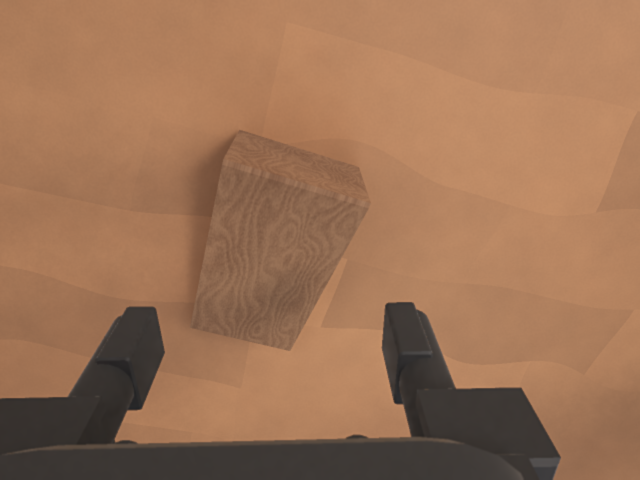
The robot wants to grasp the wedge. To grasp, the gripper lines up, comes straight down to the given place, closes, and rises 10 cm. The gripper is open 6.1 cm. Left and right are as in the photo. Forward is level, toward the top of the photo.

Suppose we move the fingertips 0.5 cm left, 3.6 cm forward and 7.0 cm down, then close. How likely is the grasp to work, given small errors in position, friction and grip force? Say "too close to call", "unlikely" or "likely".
unlikely
